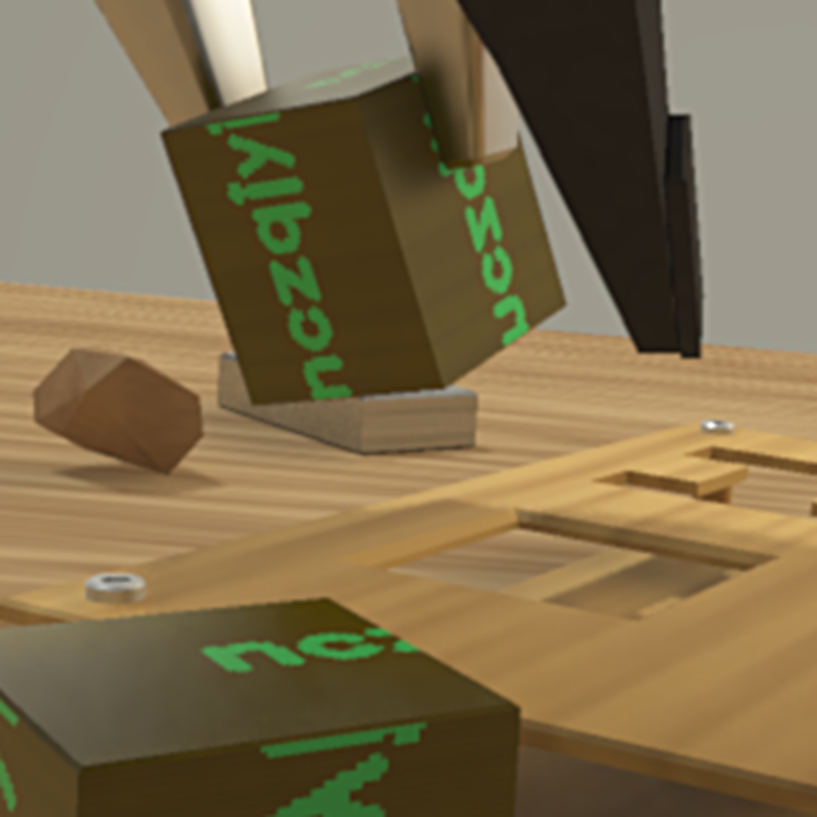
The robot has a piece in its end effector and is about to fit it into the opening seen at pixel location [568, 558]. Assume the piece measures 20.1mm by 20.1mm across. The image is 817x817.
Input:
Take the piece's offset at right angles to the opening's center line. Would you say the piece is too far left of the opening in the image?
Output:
Yes
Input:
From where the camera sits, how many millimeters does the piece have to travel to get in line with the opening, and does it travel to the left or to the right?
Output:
14.1 mm, to the right
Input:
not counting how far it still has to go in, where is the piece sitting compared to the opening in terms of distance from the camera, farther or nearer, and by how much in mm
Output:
farther, 10.8 mm
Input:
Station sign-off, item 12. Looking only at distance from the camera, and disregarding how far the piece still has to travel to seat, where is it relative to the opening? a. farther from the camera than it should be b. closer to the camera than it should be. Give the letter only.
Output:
a
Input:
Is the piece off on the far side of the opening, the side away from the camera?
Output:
Yes
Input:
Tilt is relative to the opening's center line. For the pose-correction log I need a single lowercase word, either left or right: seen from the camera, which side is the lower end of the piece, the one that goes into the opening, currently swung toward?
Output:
right
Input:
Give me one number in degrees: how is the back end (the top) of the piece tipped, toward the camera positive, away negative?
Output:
+8°
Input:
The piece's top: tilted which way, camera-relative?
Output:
Toward the camera.
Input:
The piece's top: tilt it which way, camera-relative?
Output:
Away from the camera.
